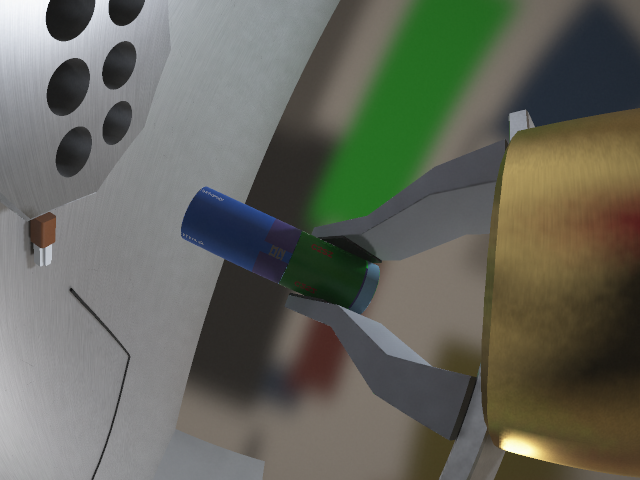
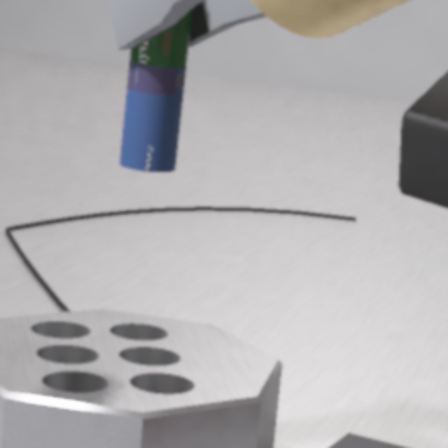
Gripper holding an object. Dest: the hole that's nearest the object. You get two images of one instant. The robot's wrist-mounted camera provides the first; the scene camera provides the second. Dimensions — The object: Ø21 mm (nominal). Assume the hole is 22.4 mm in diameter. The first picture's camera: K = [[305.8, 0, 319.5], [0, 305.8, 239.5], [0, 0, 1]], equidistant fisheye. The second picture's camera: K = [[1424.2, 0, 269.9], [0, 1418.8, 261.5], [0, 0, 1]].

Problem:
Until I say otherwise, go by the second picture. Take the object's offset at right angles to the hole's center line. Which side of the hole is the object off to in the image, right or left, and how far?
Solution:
Left, 1.8 mm
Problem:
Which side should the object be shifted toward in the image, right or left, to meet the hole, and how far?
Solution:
Right, 1.8 mm
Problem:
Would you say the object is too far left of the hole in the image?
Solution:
Yes
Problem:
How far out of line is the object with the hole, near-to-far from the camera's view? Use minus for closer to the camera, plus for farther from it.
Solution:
+4.1 mm
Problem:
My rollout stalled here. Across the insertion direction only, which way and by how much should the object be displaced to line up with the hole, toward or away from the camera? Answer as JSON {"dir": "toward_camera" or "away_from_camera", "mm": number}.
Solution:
{"dir": "toward_camera", "mm": 4.1}
